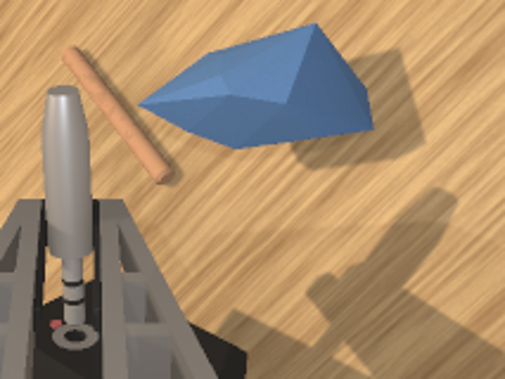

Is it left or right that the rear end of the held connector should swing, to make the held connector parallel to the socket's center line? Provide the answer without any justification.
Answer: right
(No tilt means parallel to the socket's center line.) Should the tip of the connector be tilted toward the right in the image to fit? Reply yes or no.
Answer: no
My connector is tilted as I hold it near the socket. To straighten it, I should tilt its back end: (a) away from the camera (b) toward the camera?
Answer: b
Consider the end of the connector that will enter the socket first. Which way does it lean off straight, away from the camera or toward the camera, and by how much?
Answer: Toward the camera, 1.6°
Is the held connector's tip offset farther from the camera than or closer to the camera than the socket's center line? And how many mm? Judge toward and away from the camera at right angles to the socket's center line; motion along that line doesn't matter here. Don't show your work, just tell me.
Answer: farther, 0.8 mm
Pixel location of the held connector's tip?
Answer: [75, 321]
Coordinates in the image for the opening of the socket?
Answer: [75, 336]
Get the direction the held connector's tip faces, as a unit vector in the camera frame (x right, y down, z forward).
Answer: [0.04, 0.90, 0.43]
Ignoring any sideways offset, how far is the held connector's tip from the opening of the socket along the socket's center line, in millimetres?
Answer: 2.3 mm
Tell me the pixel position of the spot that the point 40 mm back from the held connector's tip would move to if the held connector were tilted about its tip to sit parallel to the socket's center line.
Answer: [73, 100]
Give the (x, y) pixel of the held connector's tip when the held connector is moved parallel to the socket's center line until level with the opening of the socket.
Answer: [75, 333]
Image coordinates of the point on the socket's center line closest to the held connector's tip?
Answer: [75, 324]
